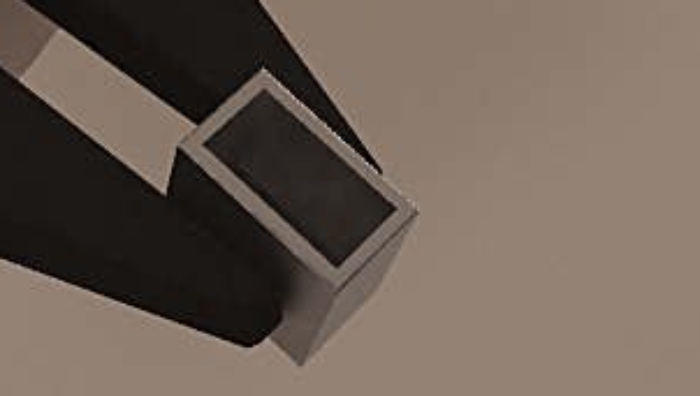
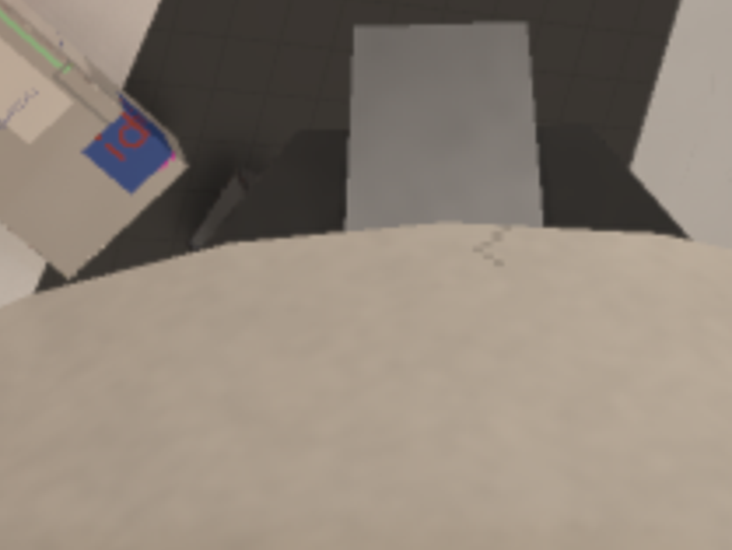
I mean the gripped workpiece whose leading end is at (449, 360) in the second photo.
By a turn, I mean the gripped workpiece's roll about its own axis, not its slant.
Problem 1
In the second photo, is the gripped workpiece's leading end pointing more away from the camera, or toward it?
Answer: Away

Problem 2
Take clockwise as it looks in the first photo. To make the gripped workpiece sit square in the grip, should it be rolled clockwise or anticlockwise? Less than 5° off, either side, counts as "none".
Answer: none

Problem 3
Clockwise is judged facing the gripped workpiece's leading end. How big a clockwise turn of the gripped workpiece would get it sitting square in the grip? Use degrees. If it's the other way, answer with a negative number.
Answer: 0
